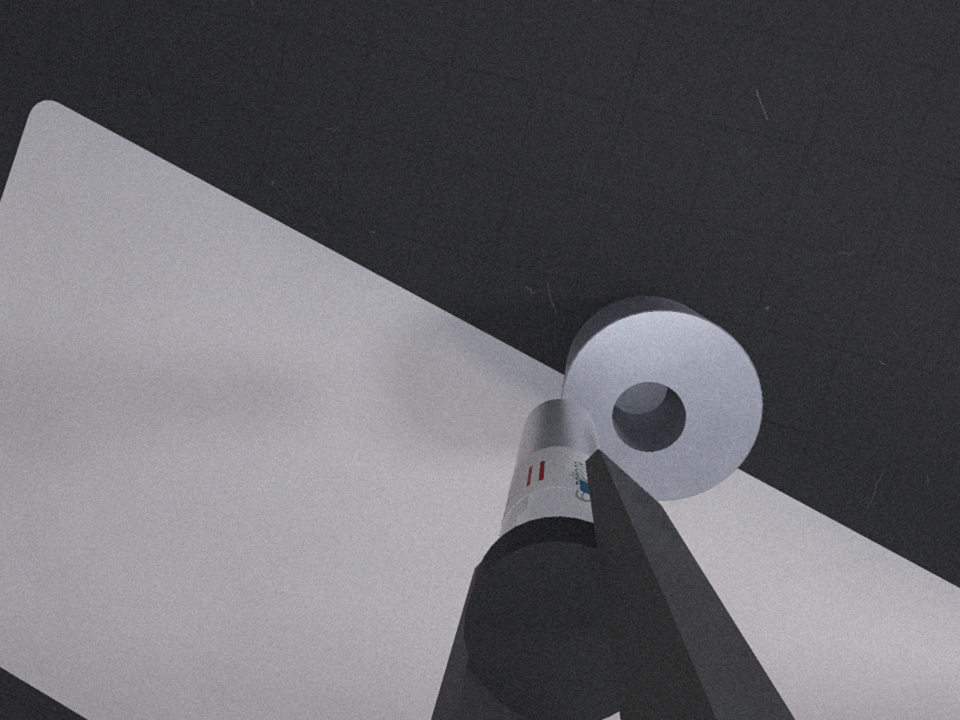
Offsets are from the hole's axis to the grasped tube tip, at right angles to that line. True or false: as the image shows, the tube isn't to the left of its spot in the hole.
False

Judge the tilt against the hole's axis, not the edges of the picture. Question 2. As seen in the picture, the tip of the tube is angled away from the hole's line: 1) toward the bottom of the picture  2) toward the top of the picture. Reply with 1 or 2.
1

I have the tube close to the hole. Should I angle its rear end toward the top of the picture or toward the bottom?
Bottom

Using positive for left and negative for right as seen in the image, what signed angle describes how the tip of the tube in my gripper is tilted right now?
2°
